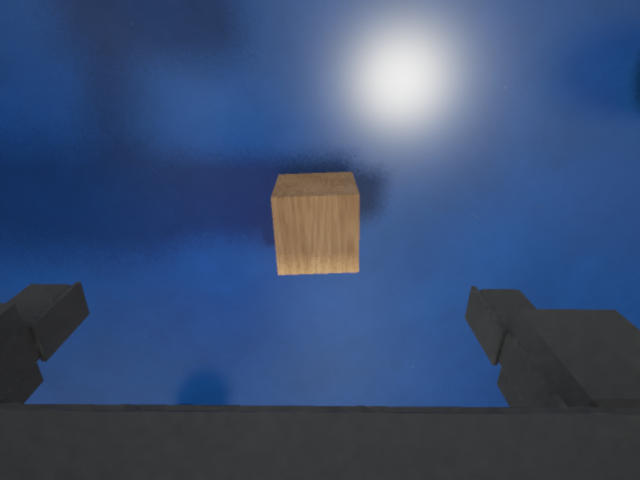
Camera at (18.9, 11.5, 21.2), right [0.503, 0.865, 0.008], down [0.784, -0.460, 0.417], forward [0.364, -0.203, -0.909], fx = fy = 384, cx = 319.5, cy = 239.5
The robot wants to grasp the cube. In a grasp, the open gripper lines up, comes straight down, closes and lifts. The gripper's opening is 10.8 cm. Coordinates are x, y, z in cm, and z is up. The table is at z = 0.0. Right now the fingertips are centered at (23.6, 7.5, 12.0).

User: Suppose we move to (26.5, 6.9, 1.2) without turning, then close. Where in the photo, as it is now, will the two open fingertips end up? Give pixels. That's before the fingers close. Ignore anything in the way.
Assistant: (219, 235) and (408, 237)

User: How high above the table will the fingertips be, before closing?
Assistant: 1.2 cm

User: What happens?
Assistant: It's held firmly, and lifts cleanly.
